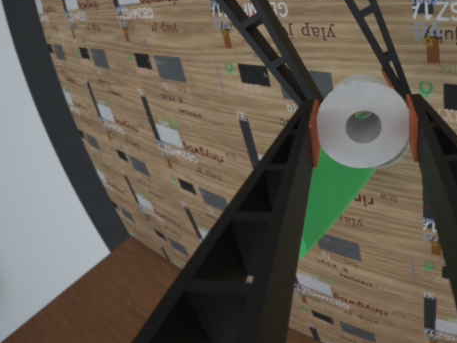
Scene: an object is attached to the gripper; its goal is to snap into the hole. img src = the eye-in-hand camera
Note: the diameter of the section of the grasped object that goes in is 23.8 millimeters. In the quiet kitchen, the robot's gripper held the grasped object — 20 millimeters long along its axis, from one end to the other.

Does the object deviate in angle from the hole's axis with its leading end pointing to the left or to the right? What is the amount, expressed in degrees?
1° left
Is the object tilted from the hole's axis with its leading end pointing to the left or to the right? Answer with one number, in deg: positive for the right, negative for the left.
-1
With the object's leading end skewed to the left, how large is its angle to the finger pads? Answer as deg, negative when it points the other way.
2
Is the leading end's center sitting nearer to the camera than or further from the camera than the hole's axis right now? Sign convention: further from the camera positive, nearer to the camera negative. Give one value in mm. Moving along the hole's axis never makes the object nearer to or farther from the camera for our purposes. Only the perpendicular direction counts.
-16.7
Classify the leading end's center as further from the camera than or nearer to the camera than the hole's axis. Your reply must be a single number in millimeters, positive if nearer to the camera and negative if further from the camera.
16.7
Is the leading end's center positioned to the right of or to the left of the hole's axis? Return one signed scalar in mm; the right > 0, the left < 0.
-5.2
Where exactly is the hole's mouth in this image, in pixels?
[378, 140]
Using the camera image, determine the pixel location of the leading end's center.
[360, 103]
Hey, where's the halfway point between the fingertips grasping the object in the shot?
[363, 116]
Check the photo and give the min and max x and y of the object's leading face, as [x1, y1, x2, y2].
[329, 74, 391, 131]
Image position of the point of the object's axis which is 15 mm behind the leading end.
[362, 120]
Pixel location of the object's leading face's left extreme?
[329, 107]
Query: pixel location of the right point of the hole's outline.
[408, 136]
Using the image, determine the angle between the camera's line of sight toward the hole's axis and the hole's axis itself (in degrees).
28
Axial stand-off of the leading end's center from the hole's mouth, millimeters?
0.4 mm
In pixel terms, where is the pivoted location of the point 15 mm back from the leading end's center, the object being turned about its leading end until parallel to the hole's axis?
[361, 120]
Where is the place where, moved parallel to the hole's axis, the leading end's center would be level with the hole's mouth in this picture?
[360, 103]
